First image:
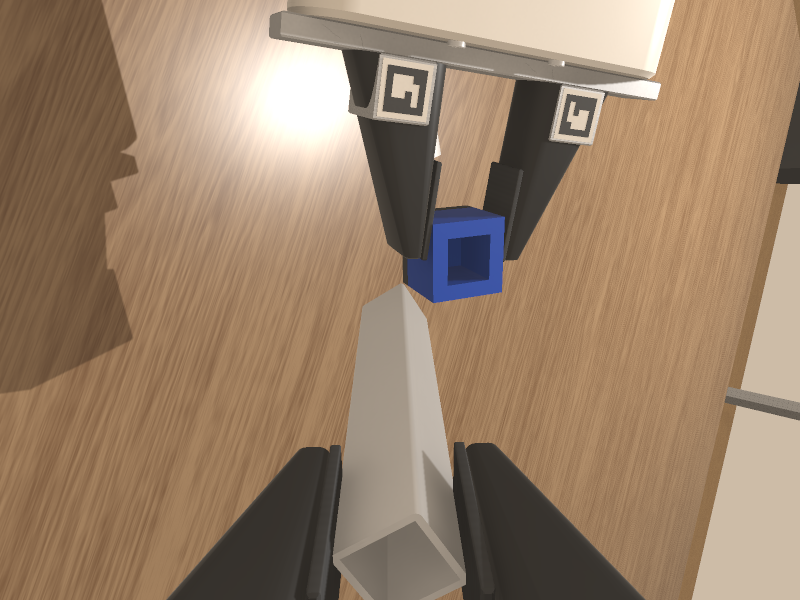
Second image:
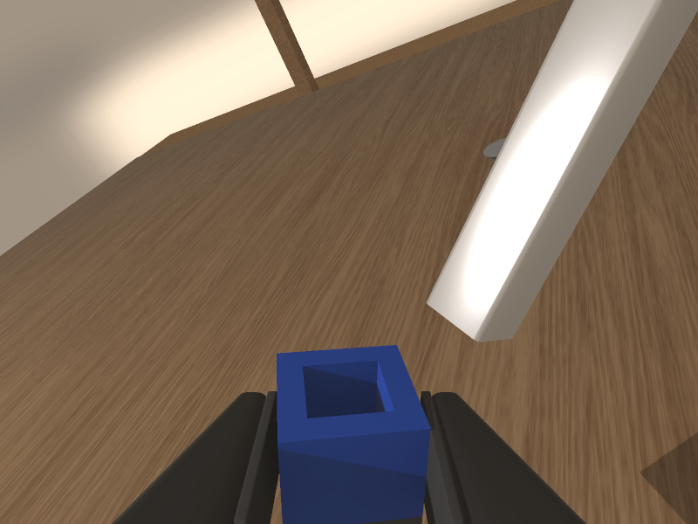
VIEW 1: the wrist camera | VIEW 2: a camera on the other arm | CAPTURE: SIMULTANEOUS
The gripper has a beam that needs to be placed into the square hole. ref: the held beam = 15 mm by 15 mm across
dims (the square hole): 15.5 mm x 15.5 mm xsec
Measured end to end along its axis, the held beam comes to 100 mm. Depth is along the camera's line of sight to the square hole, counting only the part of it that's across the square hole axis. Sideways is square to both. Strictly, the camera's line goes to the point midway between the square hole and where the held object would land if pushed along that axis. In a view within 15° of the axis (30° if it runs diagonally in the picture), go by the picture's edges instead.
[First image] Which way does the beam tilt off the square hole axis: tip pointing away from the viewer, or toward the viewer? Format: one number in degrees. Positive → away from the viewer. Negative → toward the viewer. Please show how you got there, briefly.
Tip at (394, 314)
50 mm back along its center line: (396, 395)
If it were straight, that would be at (475, 382)
The difference has a component of 50.4 px toward the viewer
At about 3.58 px/mm, that's 50.4 / 3.58 = 14.1 mm
Its rear end leans asin(14.1 / 50) = 16° that way, so its tip points away from the viewer
Answer: 16
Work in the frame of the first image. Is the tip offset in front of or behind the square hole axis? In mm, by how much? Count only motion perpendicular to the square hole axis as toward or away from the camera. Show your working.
The first image: tip at (394, 314), square hole at (469, 260)
The second image: tip at (469, 320), square hole at (345, 387)
Let g be the gap along the axis, d the offset away from the first image's camera, and s the offset downward in the first image
s ≈ 27.0 mm
In the first image it looks -13.2 mm out along the axis: 0.54 g + 0.84 d - 0.11 s = -13.2
In the second image it looks 14.2 mm out along the axis: 0.79 g + 0.29 d + 0.54 s = 14.2
Solving: g = 5.2 mm, d = -15.5 mm
Answer: In front, 15.5 mm
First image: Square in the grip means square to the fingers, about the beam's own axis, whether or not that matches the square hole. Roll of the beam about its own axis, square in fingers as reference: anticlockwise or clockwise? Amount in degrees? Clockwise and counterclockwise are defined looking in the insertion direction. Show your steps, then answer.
Across its tip, its midline runs from (374, 326) to (415, 301)
Square in the fingers, that would run from (370, 314) to (419, 313)
So it's rolled about 31° anticlockwise
Answer: Anticlockwise, 31°
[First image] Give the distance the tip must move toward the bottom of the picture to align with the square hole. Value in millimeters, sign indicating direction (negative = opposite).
-27.0
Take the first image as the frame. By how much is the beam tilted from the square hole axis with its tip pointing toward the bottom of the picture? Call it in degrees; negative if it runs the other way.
-13
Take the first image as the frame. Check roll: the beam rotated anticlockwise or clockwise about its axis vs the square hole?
Anticlockwise
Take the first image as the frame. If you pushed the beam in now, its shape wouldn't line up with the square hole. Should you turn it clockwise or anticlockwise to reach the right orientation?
Turn it clockwise.
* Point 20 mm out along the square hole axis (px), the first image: (502, 275)
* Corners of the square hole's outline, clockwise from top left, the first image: (447, 239), (490, 234), (489, 279), (447, 285)
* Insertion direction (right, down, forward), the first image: [-0.38, -0.29, 0.88]
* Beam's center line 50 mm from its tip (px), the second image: (589, 92)
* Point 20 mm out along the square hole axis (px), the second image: (346, 293)
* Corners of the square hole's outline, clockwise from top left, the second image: (302, 366), (377, 360), (394, 410), (307, 418)
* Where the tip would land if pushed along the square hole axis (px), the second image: (466, 341)
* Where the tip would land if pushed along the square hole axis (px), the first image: (388, 308)
